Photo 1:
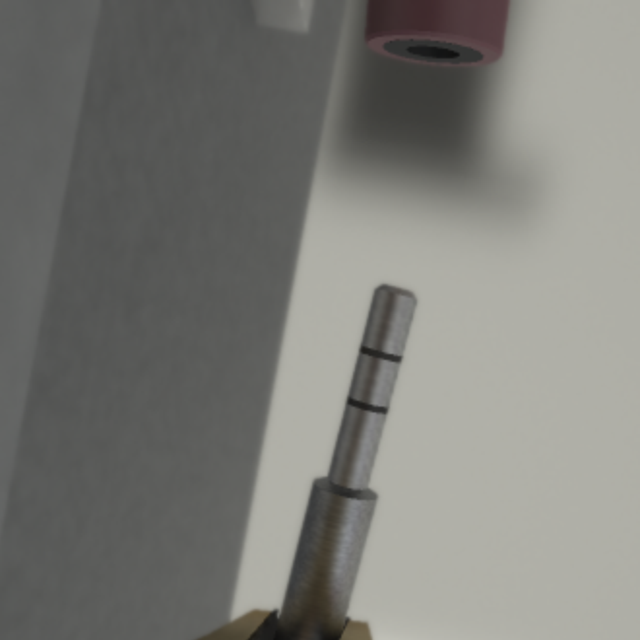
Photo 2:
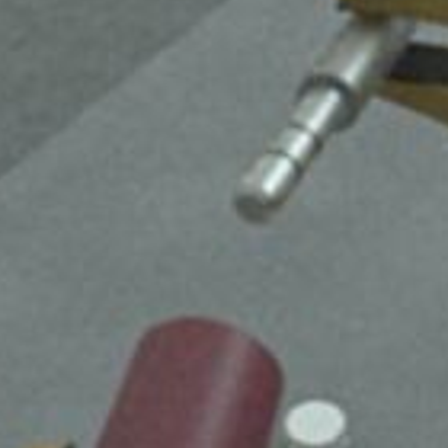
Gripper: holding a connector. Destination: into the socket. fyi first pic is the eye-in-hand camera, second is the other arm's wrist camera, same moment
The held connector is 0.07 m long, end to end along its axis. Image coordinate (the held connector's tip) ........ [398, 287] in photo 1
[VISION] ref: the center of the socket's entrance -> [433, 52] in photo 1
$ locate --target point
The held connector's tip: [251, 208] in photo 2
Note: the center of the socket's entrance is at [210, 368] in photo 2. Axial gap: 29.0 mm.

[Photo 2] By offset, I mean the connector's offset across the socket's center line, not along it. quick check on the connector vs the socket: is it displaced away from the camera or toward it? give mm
away from the camera, 2.2 mm
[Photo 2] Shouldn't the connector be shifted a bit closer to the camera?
Yes
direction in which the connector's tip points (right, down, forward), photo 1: [0.26, -0.94, -0.21]
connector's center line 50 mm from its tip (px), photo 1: [314, 609]
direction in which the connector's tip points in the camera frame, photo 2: [-0.38, 0.55, -0.74]
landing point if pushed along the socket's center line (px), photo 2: [192, 375]
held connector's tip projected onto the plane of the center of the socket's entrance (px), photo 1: [421, 54]
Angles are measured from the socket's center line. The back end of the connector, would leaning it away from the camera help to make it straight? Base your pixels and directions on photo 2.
No
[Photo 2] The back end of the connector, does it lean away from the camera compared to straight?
Yes
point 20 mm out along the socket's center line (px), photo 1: [414, 221]
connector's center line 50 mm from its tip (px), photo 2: [367, 47]
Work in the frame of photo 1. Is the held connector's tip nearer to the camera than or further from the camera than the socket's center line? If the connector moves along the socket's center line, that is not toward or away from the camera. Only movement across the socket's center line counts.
further
